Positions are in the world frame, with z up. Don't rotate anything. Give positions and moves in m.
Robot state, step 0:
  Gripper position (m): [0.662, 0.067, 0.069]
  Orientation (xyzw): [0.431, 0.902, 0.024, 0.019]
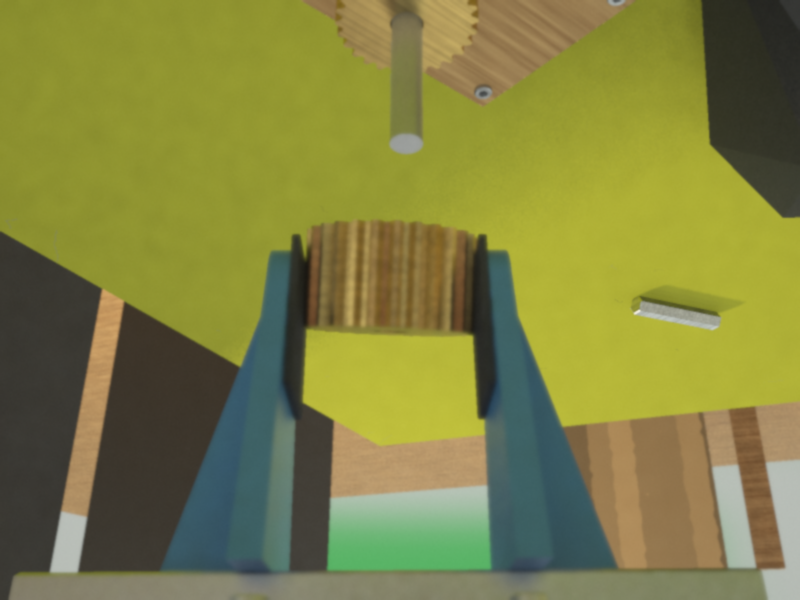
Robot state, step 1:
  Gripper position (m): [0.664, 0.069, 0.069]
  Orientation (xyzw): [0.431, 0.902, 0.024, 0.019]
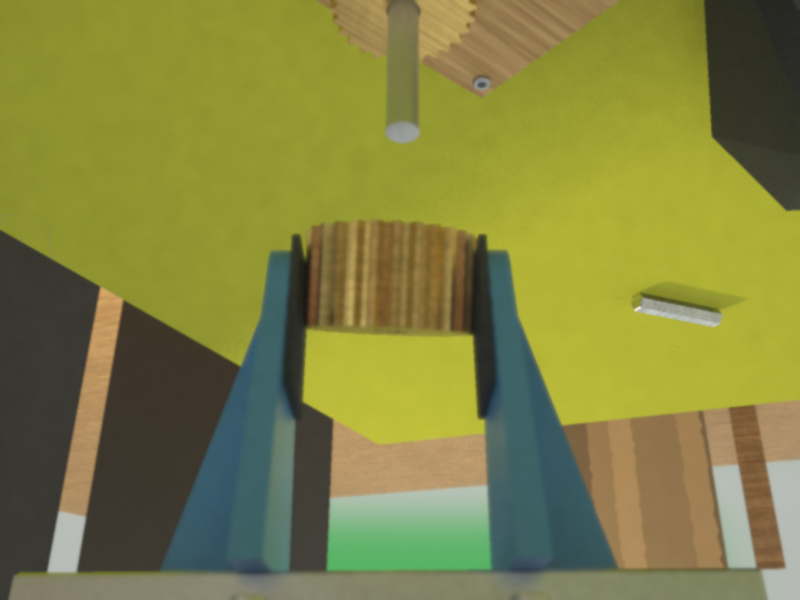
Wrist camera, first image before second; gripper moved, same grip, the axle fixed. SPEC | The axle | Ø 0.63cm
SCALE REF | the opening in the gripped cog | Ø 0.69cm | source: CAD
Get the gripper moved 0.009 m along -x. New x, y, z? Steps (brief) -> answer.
Now at [0.664, 0.069, 0.069]
Move by [-0.009, 0.000, 0.000]
x: 0.664 - 0.009 = 0.655
y: 0.069 + 0.000 = 0.069
z: 0.069 + 0.000 = 0.069
Answer: [0.655, 0.069, 0.069]
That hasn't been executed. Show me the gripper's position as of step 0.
[0.662, 0.067, 0.069]
